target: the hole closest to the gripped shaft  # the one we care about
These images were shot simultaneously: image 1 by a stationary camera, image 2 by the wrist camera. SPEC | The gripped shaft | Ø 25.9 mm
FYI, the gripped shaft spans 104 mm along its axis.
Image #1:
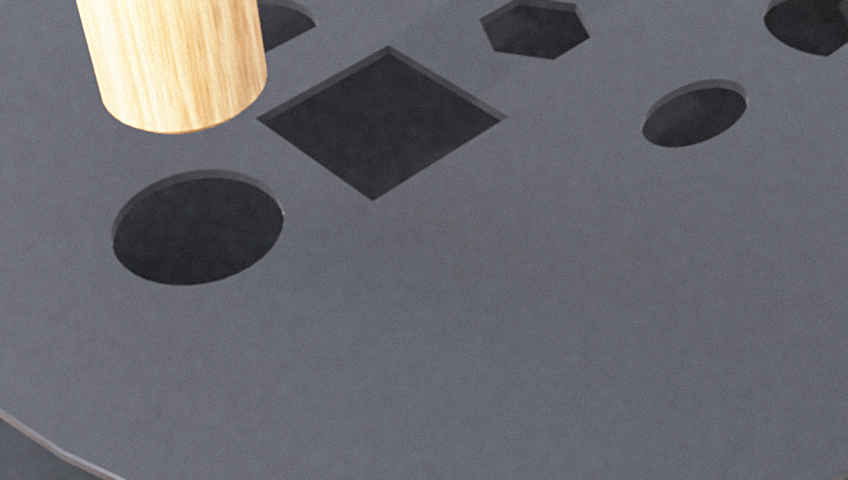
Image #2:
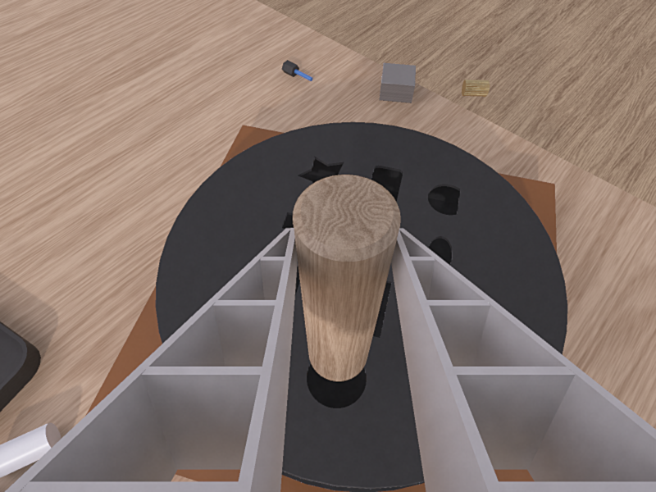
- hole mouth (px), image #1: (197, 224)
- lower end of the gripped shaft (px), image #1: (186, 91)
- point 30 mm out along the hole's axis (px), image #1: (166, 81)
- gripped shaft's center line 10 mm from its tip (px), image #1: (176, 38)
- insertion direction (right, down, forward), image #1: [0.04, 0.73, 0.68]
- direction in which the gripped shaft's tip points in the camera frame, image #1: [0.04, 0.73, 0.68]
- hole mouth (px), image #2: (336, 376)
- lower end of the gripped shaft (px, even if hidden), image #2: (338, 352)
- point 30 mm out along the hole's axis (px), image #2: (337, 357)
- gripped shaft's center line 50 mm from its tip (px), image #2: (341, 305)
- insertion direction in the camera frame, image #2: [0.00, 0.54, 0.84]
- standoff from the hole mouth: 26.0 mm
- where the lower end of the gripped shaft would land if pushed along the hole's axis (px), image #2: (337, 369)
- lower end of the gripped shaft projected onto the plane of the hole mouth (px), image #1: (211, 213)

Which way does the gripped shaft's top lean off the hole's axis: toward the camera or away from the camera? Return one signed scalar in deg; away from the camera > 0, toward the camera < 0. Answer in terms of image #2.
0.0

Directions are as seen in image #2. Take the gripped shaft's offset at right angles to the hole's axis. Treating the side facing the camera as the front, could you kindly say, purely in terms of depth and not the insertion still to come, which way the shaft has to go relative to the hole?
Toward the front

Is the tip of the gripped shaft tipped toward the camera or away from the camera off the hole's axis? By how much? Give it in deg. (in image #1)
0.0°

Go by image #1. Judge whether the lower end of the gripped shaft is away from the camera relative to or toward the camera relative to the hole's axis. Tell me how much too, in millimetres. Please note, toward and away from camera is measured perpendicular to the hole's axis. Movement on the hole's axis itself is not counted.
away, 2.1 mm

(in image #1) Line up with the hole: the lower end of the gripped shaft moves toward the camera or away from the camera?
toward
